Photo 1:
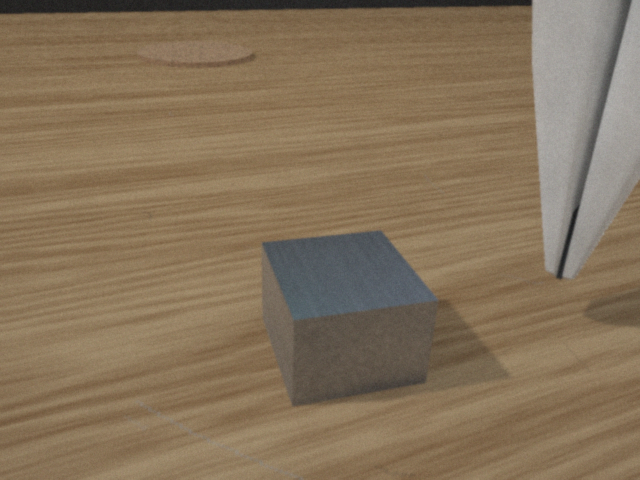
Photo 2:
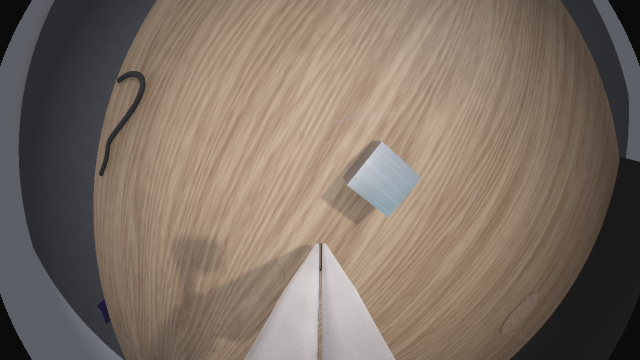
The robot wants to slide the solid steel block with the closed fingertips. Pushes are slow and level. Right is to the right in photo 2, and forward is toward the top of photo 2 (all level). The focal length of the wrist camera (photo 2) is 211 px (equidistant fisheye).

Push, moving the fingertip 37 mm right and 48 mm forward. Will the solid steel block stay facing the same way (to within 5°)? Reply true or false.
true
